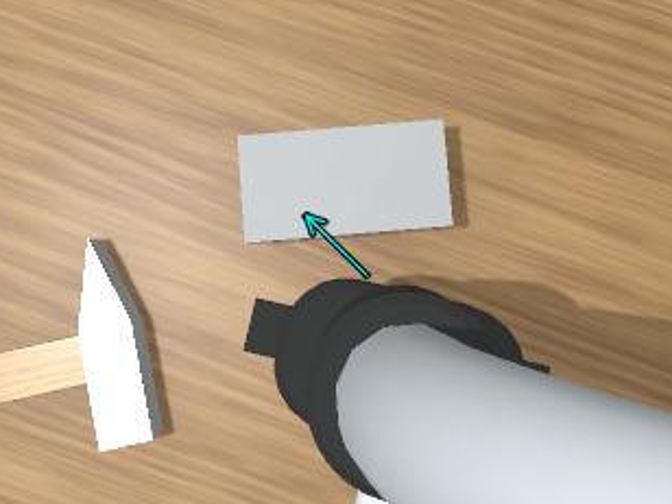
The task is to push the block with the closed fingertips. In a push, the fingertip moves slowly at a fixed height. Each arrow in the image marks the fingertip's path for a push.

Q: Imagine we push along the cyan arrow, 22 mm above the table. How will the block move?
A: It slides, and turns clockwise by about 20° (seen from above).
